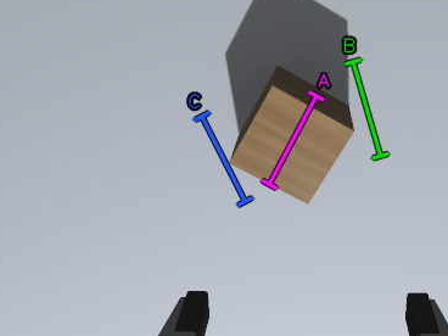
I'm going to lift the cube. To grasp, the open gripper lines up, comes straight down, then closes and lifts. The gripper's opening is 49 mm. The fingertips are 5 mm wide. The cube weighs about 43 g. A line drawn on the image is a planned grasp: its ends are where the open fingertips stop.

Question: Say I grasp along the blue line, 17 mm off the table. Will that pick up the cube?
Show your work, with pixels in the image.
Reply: Open fingertips: (201, 116) and (245, 201)
Way in: clear.
Between the pads: nothing. They close 6 mm to the side of it.
Answer: No
